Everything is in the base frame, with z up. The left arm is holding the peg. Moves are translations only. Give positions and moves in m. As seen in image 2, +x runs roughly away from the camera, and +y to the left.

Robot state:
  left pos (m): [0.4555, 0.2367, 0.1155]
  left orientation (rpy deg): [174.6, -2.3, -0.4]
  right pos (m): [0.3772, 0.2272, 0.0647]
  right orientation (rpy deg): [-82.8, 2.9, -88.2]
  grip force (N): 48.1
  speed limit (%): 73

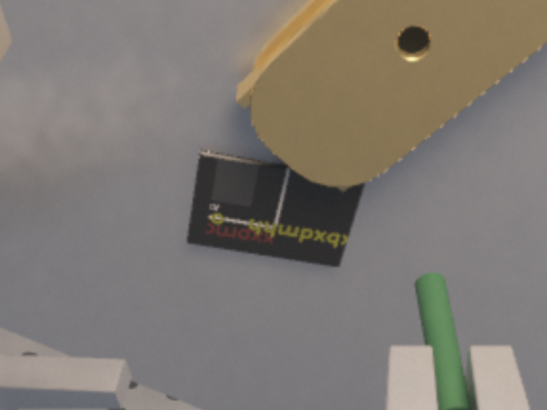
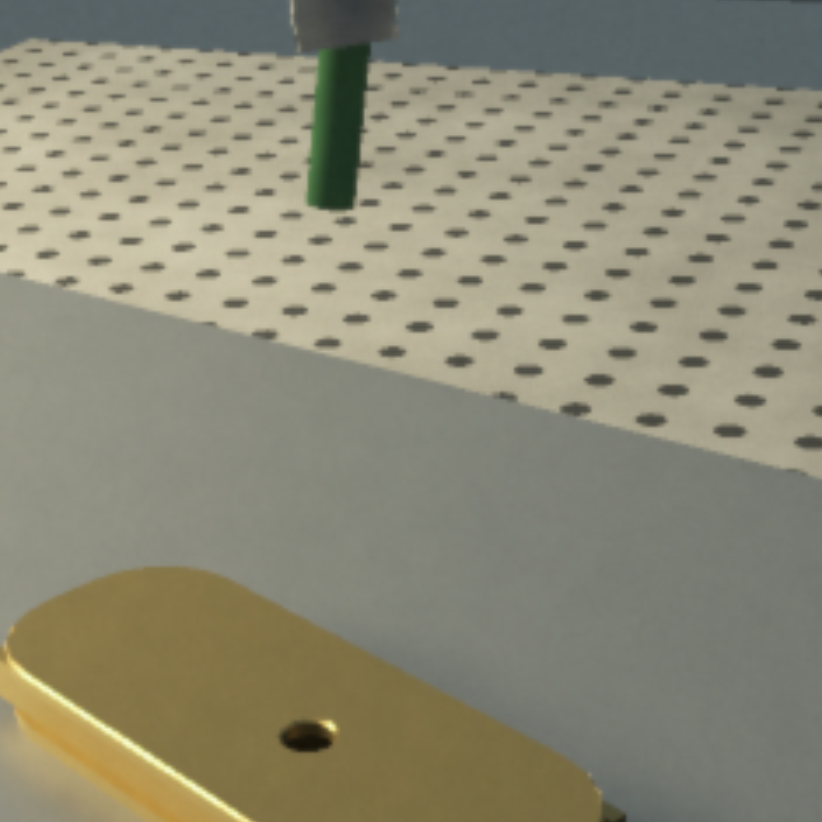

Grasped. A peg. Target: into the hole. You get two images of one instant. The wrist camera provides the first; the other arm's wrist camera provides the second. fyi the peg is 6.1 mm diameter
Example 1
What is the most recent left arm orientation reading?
[174.6, -2.3, -0.4]
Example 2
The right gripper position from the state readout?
[0.3772, 0.2272, 0.0647]
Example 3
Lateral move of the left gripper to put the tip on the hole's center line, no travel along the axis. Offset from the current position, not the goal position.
[0.0036, 0.0060, 0.0000]
